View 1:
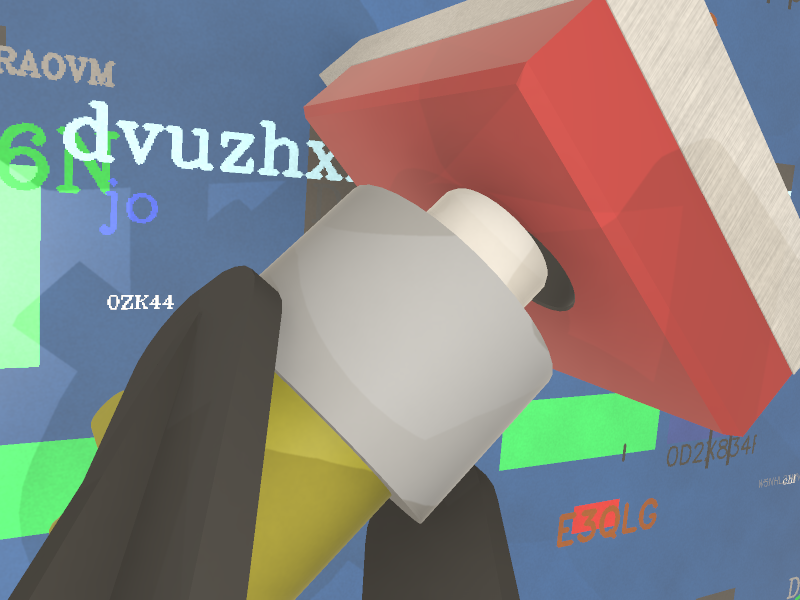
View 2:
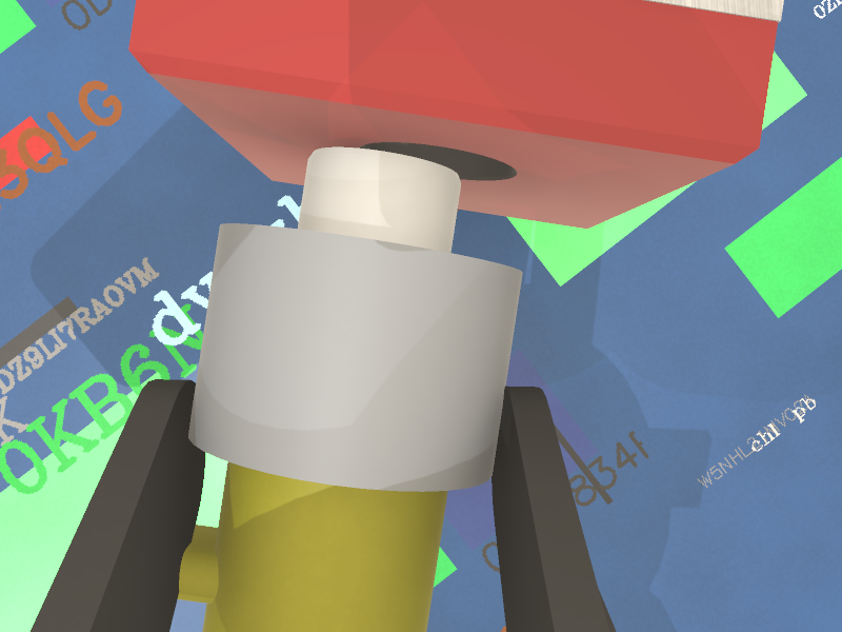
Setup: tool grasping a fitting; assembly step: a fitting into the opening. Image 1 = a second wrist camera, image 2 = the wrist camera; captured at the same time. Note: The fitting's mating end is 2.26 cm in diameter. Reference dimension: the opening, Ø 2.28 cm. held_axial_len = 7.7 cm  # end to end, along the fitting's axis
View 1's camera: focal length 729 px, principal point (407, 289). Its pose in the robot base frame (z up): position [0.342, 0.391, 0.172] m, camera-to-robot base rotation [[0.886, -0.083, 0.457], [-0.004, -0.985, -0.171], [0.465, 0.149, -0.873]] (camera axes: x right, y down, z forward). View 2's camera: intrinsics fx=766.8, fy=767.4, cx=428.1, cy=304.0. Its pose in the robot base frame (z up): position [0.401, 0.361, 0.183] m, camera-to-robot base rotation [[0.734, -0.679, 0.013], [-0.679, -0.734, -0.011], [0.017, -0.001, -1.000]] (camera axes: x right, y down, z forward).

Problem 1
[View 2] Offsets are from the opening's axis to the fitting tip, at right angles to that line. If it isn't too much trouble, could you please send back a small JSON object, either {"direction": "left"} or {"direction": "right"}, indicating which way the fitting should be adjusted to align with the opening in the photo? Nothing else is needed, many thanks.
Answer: {"direction": "right"}
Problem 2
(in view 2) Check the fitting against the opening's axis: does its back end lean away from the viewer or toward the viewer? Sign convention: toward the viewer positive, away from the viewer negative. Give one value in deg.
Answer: 0
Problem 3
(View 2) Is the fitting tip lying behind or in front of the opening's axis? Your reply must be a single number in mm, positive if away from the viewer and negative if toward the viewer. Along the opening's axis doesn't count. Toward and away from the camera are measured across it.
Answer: -1.4
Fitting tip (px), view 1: (496, 237)
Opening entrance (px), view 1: (520, 261)
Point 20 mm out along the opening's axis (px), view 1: (442, 342)
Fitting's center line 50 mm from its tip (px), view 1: (277, 458)
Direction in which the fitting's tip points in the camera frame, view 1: [0.69, -0.68, 0.25]
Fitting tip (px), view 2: (386, 165)
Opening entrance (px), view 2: (437, 162)
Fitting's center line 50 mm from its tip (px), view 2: (335, 503)
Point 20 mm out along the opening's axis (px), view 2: (417, 295)
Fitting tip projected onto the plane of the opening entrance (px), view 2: (388, 153)
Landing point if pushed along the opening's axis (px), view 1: (504, 230)
